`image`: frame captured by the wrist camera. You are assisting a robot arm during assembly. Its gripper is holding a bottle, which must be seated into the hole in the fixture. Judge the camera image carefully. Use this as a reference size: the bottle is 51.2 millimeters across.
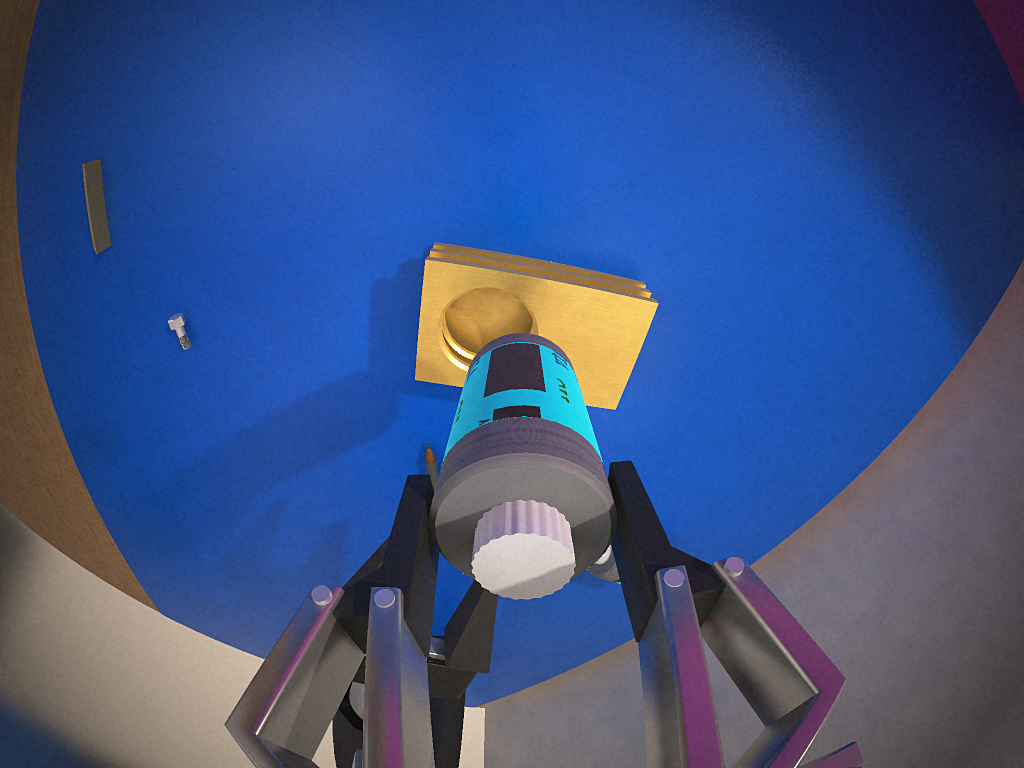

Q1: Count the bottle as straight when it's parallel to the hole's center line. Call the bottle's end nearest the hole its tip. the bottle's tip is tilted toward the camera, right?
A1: no
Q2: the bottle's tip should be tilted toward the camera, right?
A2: yes
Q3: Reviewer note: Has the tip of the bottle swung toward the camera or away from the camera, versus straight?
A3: The tip has swung 12° away from the camera.
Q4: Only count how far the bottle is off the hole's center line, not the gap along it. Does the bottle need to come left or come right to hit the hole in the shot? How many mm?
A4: Left, 17.9 mm
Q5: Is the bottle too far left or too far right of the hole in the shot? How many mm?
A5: Right, 17.9 mm
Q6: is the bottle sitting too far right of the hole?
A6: yes
